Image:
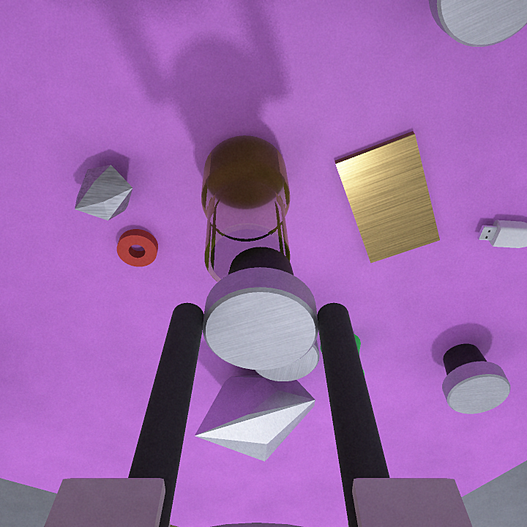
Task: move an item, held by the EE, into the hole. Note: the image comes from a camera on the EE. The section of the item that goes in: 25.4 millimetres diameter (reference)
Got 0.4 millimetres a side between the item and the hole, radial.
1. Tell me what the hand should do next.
Tilt the item's tail end 2 deg right, pivoting on its leading end. Shift the item 4.6 mm left and 2.7 mm towards the camera. Then slide it straight in.
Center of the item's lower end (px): (260, 272)
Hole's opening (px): (247, 259)
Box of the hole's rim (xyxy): [210, 229, 284, 287]
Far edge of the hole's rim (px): (248, 287)
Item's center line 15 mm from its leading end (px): (260, 300)
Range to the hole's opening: 18.1 cm
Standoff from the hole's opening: 4.0 mm
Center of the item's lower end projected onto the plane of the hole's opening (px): (260, 265)
